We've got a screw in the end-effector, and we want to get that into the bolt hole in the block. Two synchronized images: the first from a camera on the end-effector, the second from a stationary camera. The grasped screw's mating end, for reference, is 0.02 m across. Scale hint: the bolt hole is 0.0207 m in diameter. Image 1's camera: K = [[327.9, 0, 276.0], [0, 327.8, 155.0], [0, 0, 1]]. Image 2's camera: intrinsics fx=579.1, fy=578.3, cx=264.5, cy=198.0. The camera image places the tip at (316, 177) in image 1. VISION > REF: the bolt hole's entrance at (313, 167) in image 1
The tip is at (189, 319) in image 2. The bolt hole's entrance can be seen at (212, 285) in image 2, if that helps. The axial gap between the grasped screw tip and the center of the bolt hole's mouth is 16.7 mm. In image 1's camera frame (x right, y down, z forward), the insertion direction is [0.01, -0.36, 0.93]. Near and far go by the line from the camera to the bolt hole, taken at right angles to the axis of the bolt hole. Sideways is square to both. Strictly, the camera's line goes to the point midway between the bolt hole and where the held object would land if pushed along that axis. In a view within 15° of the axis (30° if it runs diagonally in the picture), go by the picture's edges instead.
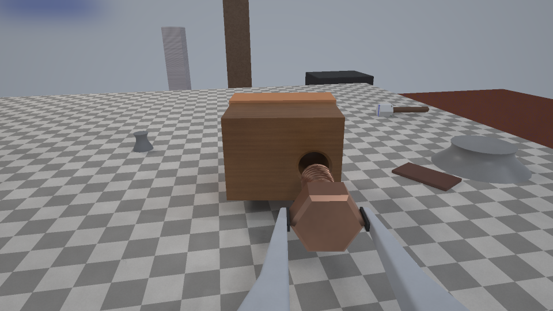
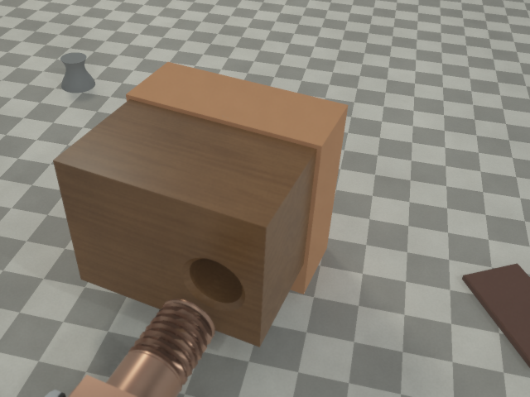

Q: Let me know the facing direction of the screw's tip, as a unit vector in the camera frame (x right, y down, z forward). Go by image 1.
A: [0.01, -0.36, 0.93]
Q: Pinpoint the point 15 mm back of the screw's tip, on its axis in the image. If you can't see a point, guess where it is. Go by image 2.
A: (165, 354)
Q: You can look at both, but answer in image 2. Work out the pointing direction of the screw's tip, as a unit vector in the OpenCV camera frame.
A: [0.39, -0.57, 0.72]
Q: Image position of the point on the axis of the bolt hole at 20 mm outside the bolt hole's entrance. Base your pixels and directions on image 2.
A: (184, 327)
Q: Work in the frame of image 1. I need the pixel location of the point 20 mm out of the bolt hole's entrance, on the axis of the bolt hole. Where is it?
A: (317, 180)
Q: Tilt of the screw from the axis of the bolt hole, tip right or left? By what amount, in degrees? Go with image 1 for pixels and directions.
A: 0.1 deg right
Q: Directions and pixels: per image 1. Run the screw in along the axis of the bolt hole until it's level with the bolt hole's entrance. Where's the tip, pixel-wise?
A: (313, 167)
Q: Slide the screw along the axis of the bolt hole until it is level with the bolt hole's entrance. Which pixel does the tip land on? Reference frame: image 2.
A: (212, 284)
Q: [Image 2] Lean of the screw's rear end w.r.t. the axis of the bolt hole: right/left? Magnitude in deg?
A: 0.1 deg left
